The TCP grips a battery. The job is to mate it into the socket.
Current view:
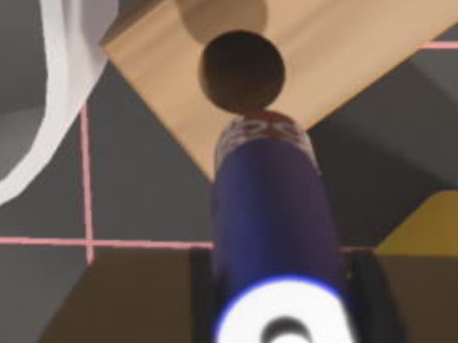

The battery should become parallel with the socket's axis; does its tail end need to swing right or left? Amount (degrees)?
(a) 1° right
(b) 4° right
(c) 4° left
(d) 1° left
c

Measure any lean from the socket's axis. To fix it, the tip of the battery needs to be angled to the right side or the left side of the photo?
It needs to be angled to the right side.

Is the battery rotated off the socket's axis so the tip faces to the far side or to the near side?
Far side

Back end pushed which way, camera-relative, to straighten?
Away from the camera.

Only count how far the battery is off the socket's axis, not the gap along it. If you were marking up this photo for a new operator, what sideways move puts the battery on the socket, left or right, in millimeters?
Left, 3.9 mm

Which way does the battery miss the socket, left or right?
right

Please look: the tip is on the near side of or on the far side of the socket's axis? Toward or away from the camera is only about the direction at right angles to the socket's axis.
Far side

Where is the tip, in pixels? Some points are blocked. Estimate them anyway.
(263, 156)

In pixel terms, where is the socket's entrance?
(241, 72)

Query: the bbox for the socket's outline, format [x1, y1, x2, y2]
[197, 30, 285, 114]

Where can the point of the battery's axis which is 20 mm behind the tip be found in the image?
(272, 222)

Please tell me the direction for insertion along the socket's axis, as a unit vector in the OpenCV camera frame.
[0.11, -0.21, 0.97]

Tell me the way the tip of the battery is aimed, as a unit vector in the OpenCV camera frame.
[0.03, -0.12, 0.99]

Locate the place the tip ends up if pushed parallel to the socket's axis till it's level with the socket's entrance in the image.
(269, 97)
